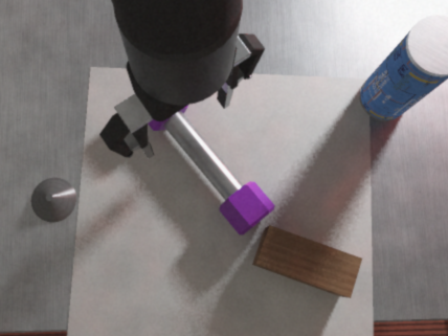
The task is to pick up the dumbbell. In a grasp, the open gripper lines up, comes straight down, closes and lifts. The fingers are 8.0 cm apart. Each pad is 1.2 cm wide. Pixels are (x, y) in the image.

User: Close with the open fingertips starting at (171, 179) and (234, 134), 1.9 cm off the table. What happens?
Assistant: It's held firmly, and lifts cleanly.
